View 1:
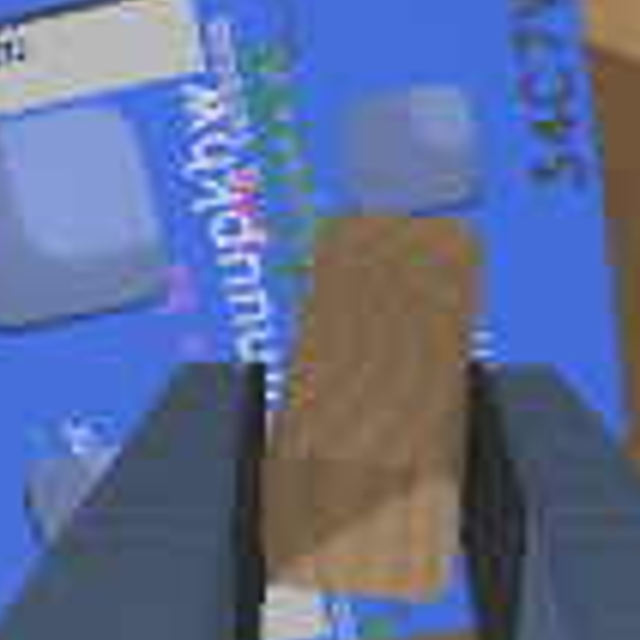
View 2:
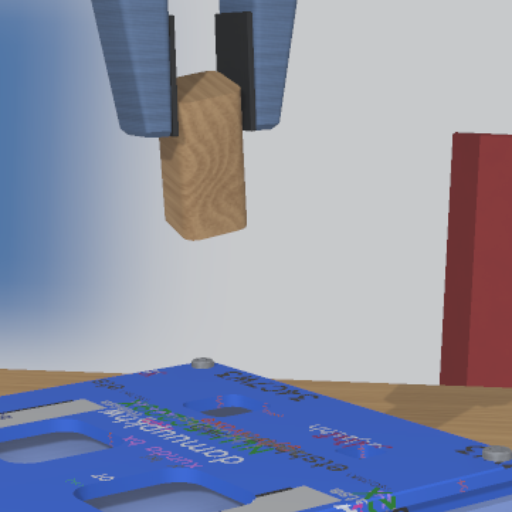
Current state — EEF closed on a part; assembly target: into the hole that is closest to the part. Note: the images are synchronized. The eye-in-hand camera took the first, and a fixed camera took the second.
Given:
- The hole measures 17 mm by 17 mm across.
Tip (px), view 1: (400, 281)
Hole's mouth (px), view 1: (411, 154)
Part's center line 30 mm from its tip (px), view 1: (362, 500)
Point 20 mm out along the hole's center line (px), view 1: (423, 199)
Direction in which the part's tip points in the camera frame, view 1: [0.15, -0.72, 0.68]
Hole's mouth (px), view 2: (226, 405)
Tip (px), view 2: (205, 221)
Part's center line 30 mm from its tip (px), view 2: (198, 101)
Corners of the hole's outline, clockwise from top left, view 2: (176, 403), (235, 392), (277, 406), (217, 418)
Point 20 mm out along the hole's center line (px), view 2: (223, 321)
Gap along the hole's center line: 44.1 mm
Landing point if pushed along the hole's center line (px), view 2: (212, 408)
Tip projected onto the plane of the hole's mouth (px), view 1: (380, 162)
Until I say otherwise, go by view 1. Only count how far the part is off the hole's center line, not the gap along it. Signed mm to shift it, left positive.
-4.2 mm
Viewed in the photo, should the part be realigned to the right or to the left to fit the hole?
Right
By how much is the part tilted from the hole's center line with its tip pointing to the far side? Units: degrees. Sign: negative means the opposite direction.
-14.8
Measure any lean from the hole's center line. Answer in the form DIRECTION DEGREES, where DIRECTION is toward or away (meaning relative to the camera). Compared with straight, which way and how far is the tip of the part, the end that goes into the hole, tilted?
toward 14.8
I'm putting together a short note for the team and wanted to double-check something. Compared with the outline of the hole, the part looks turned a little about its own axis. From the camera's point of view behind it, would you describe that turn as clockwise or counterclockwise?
Clockwise
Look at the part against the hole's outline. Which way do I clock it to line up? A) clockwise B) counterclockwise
B
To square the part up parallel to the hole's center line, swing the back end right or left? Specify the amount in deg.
Right, 12.1°
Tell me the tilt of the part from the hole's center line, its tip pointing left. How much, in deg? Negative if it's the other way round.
-12.1
